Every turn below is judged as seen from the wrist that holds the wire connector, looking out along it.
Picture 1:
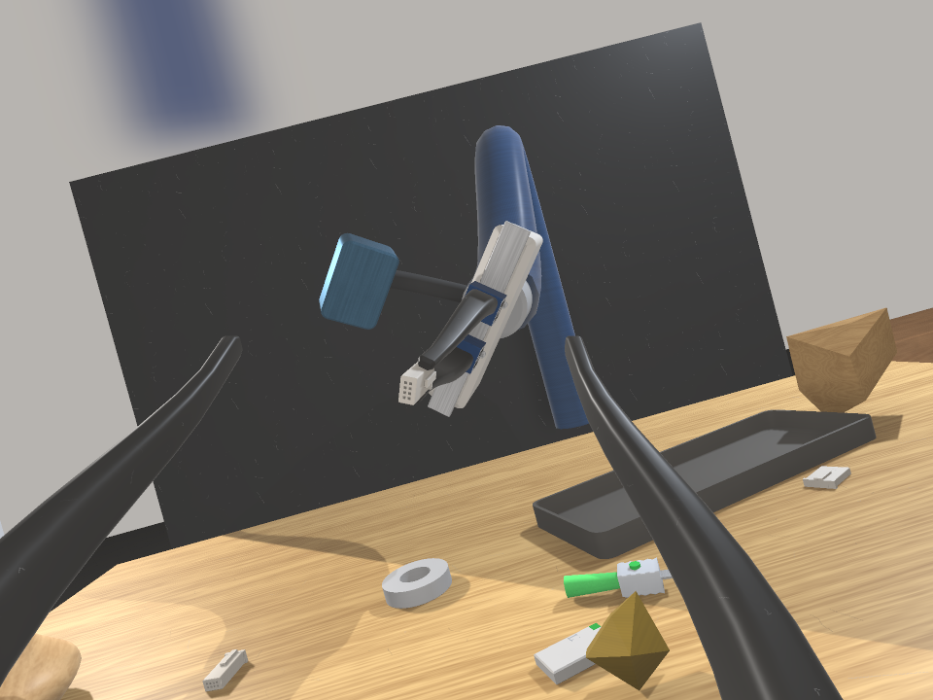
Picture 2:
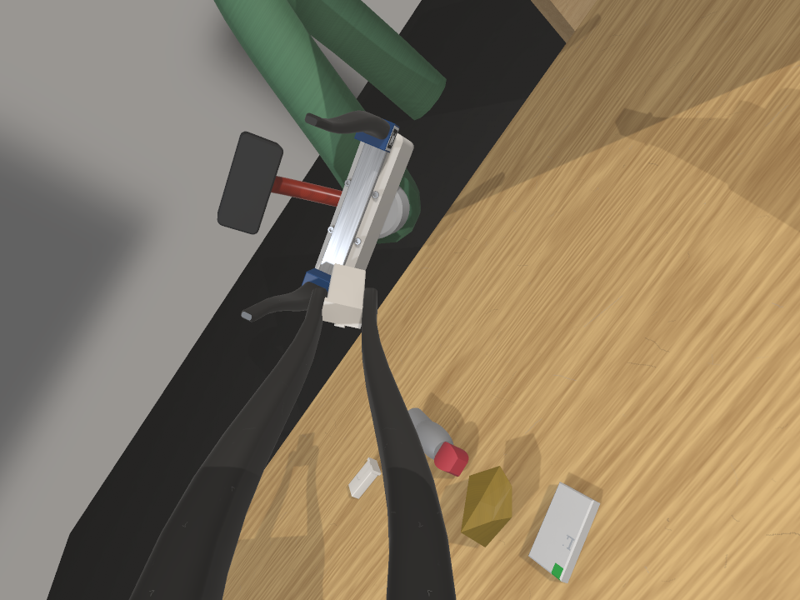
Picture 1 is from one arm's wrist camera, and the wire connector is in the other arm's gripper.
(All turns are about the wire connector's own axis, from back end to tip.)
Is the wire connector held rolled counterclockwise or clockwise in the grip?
clockwise
